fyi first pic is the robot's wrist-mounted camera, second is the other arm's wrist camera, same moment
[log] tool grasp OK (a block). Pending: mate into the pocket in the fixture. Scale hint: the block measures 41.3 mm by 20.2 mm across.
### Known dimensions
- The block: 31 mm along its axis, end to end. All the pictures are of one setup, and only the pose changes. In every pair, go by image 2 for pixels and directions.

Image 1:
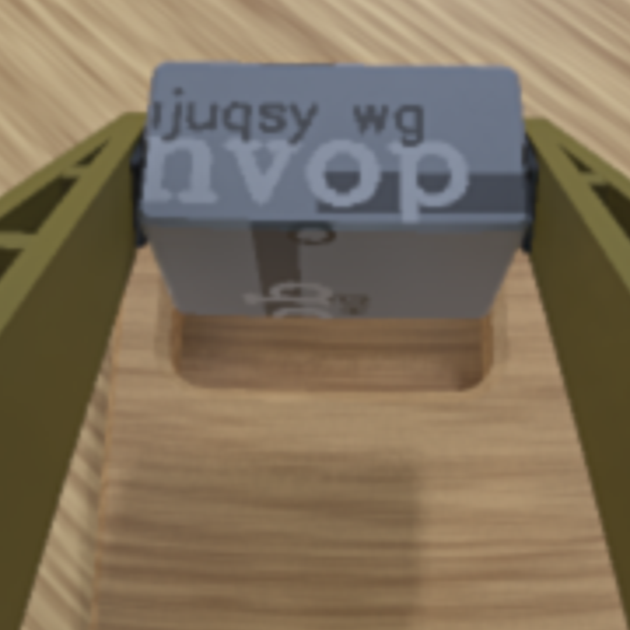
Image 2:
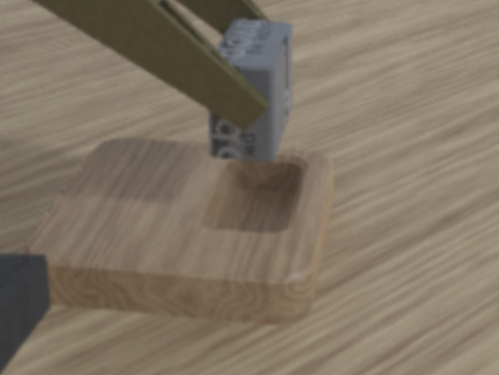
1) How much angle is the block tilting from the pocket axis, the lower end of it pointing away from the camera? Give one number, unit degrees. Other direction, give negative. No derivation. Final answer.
0
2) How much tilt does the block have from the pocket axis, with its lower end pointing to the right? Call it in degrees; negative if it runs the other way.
0
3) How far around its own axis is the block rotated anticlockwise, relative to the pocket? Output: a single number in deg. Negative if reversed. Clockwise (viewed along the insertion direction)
0
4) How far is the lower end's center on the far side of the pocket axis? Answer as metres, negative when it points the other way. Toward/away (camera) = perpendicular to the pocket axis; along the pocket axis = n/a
0.000
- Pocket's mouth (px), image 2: (254, 189)
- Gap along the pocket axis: 0.021 m

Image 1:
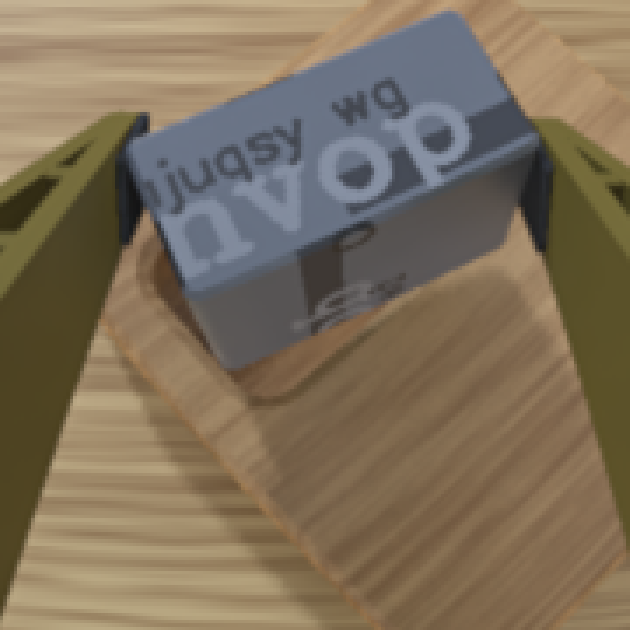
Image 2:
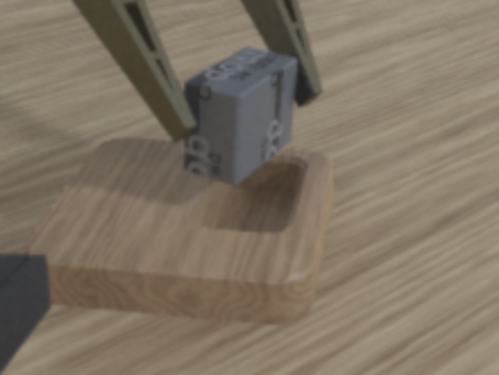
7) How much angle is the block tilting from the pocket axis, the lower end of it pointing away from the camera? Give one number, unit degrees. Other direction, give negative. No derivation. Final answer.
-1
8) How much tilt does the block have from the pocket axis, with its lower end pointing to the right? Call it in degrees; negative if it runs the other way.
-4
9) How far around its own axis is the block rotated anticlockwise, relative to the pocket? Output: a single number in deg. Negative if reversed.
-18
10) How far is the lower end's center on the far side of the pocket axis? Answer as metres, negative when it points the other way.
+0.004
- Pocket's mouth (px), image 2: (254, 189)
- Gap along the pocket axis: 0.011 m

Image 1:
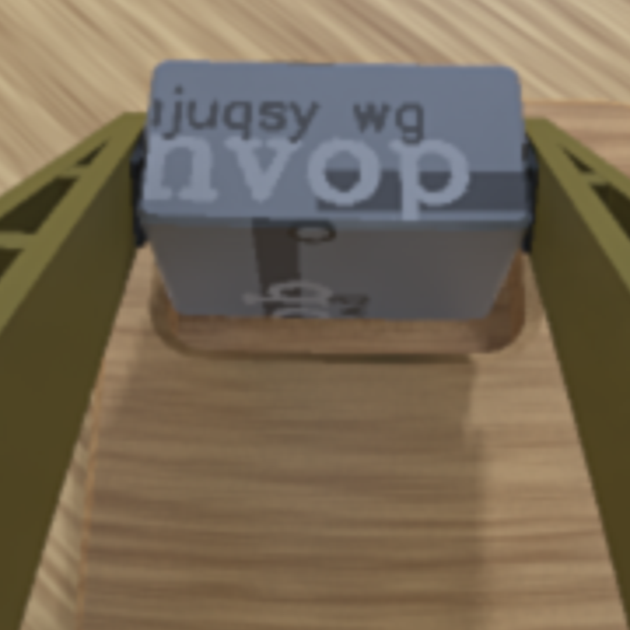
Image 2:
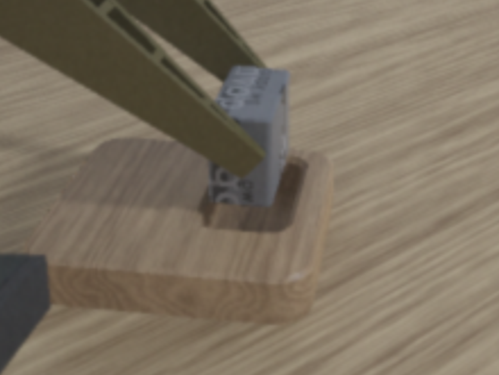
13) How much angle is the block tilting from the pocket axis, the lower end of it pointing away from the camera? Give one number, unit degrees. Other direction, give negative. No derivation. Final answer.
0
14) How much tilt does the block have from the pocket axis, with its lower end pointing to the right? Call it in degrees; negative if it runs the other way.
0
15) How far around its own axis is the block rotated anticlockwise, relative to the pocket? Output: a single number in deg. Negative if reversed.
0
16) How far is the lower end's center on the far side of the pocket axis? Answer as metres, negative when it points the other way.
+0.002
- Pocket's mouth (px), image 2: (254, 189)
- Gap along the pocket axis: 0.004 m

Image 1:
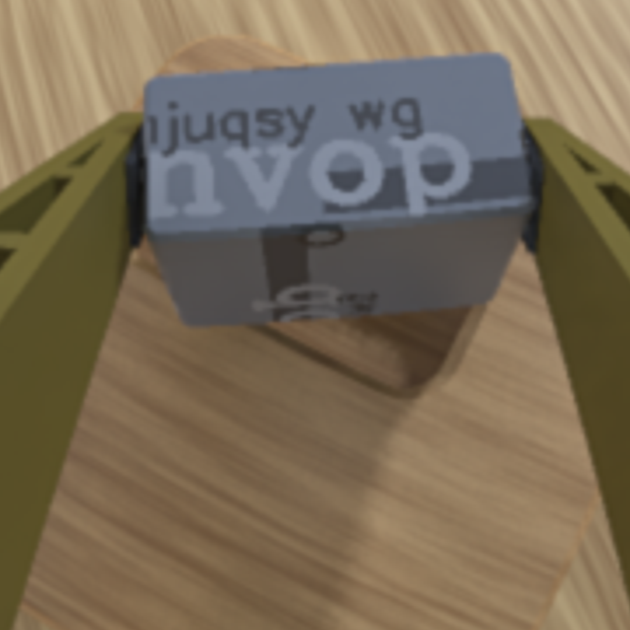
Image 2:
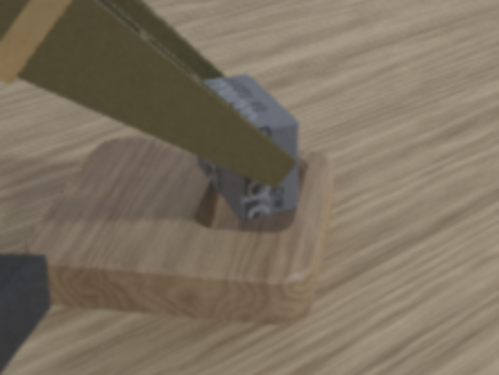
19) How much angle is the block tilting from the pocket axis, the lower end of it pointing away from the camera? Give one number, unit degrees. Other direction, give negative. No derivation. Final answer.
0
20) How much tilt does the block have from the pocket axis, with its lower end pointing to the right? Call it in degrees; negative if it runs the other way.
0
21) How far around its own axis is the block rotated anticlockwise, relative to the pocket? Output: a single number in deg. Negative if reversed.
+32
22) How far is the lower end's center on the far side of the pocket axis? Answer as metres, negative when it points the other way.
-0.004
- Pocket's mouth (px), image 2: (254, 189)
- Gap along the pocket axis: 0.004 m

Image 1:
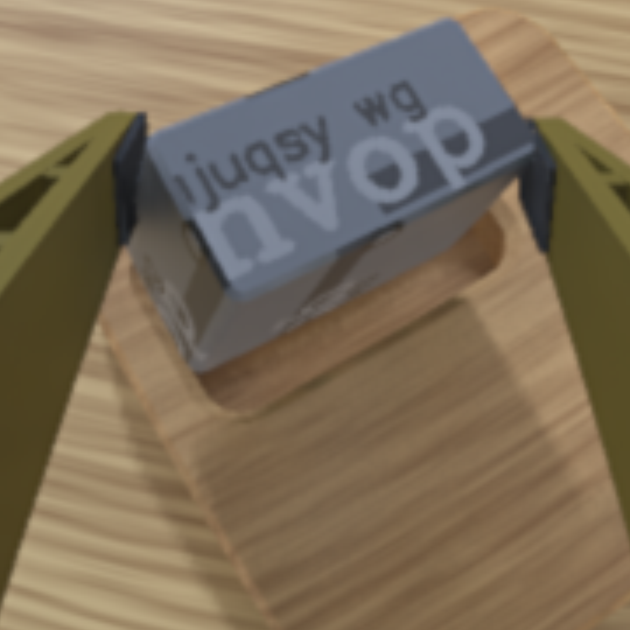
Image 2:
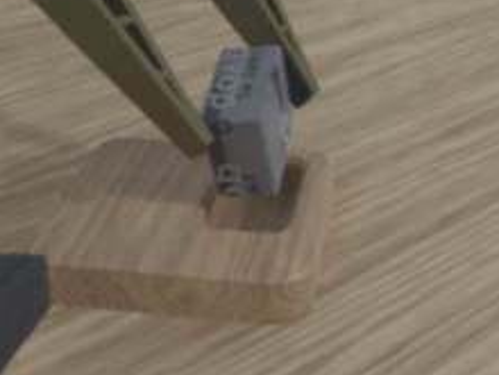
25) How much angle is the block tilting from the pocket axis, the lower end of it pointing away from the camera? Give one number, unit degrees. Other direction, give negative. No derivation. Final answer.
+11
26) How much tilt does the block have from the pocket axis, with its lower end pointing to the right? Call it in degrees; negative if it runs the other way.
+9
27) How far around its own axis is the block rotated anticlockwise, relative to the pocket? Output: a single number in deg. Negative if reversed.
0
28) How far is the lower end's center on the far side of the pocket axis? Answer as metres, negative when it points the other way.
+0.005
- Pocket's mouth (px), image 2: (254, 189)
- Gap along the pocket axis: 0.010 m
